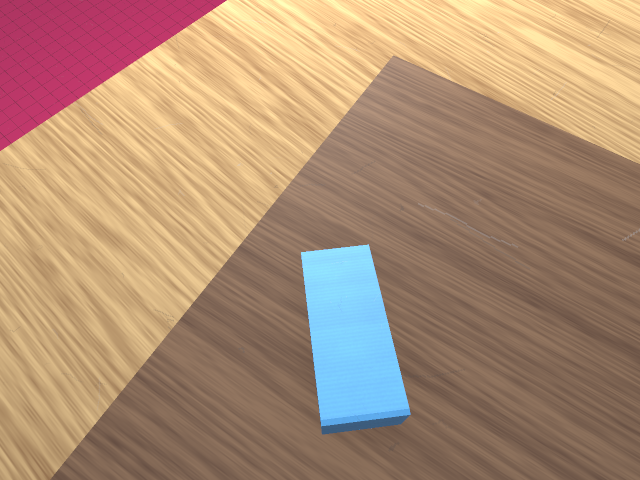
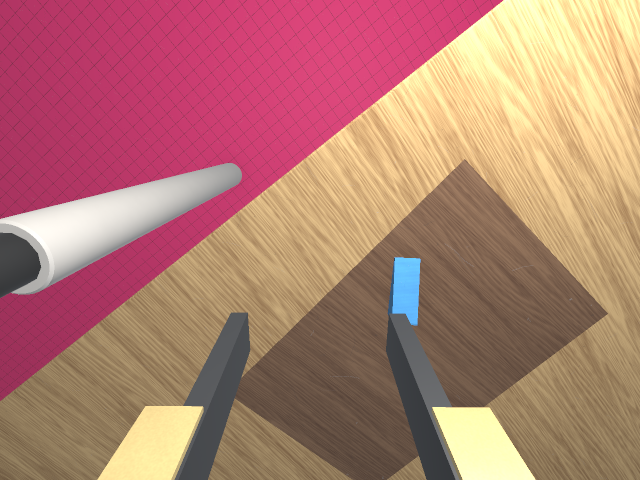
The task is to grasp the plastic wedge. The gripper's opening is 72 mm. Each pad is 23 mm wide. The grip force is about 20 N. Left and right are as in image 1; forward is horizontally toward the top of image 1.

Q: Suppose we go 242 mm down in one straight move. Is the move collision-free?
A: No
